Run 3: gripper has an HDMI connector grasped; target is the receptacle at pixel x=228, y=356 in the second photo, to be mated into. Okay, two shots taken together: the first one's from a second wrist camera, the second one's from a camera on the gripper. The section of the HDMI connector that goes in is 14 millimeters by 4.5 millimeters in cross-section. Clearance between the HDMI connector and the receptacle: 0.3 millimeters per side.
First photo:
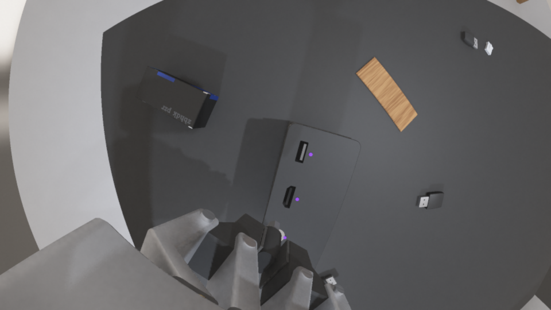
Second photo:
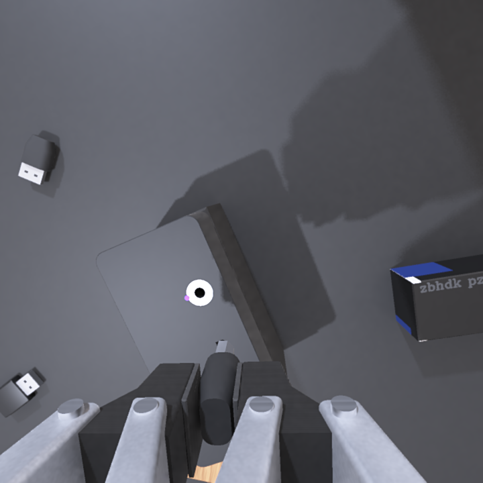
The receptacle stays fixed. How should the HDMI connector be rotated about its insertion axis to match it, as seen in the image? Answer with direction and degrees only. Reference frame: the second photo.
counterclockwise 20 degrees

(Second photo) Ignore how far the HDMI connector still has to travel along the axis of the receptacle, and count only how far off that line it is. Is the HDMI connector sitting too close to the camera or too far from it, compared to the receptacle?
Too close

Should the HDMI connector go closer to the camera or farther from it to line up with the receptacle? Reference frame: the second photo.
Farther
